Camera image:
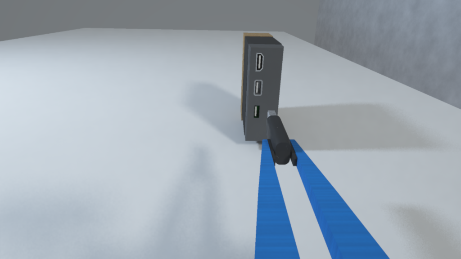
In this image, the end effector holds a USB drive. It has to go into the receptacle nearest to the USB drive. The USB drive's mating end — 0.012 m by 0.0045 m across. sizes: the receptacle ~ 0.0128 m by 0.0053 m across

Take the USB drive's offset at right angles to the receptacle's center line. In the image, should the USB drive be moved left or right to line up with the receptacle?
Left
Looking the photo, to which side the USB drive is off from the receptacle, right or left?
Right
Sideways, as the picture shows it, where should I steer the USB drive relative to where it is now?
Further left
